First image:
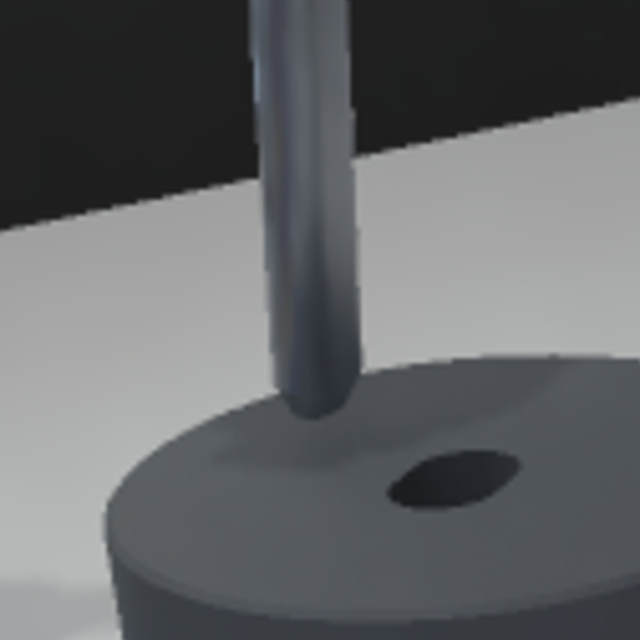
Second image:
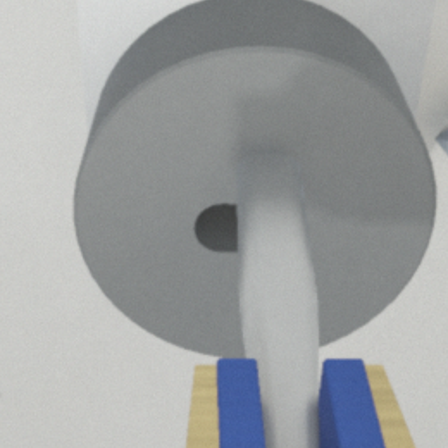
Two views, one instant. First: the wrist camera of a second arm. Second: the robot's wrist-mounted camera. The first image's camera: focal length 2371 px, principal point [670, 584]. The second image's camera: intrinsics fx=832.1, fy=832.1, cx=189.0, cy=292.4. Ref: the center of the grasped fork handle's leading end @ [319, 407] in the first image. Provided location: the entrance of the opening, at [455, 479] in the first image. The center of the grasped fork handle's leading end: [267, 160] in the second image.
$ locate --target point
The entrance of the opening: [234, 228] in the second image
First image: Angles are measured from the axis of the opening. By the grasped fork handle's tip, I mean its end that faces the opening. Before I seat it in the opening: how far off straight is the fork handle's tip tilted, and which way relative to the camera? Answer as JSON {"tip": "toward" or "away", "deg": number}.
{"tip": "away", "deg": 2.6}
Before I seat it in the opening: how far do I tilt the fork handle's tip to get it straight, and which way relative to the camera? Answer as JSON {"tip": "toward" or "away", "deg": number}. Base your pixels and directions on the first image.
{"tip": "toward", "deg": 2.6}
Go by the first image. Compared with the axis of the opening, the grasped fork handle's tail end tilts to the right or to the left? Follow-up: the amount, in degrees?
Right, 4.4°
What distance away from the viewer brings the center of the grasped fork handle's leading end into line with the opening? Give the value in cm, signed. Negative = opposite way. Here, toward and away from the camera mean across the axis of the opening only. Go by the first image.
-1.5
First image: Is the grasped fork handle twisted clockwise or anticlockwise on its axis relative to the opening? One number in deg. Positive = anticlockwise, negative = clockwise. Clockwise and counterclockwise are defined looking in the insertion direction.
-1.9
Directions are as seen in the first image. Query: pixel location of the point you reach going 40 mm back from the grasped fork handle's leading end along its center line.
[301, 62]
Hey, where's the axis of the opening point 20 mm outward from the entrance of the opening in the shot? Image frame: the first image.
[435, 306]
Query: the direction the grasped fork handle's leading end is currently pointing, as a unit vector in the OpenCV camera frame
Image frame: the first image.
[-0.01, 0.90, 0.43]
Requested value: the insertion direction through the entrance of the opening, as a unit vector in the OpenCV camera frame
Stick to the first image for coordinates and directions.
[0.07, 0.91, 0.40]
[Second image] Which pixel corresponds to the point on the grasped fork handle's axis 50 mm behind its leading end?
[280, 329]
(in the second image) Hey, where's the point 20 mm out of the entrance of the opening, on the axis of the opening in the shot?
[236, 280]
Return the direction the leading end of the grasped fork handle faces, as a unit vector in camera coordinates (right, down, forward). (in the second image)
[0.03, -0.66, 0.75]
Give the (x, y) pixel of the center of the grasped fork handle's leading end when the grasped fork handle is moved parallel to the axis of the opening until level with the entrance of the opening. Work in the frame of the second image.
[266, 149]
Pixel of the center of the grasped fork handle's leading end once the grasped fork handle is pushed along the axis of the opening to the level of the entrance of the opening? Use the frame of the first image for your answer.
[325, 449]
